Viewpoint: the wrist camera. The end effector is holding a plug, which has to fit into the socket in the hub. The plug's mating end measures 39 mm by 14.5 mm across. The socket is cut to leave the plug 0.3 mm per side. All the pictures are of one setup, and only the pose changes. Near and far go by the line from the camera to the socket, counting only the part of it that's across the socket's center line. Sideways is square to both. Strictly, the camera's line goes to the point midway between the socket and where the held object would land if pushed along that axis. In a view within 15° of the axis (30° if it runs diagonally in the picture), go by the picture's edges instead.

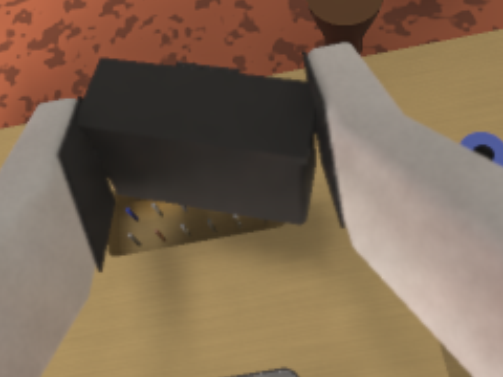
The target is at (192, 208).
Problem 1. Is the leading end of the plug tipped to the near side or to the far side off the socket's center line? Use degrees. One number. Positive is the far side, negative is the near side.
-8
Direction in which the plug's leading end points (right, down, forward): [0.13, 0.60, 0.79]

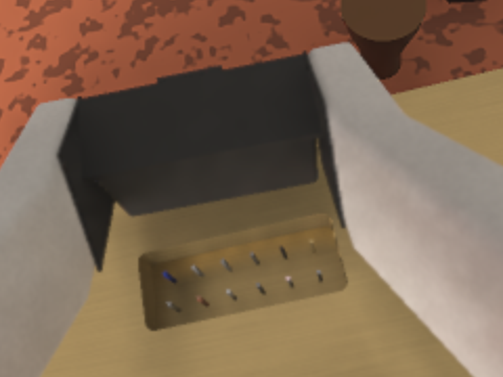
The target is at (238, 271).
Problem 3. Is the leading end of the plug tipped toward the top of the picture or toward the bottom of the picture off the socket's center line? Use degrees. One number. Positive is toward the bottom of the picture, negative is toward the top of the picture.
0
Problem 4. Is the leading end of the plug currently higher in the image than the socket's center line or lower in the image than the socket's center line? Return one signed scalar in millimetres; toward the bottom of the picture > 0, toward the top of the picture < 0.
-20
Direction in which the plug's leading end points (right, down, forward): [0.16, 0.45, 0.88]

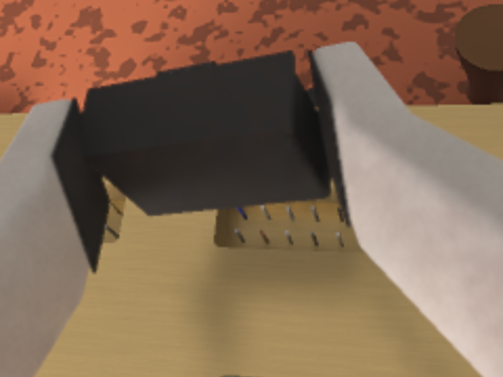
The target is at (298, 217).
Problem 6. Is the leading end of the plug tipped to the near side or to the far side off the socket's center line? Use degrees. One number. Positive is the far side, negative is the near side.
-9
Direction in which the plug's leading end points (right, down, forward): [0.41, 0.56, 0.72]
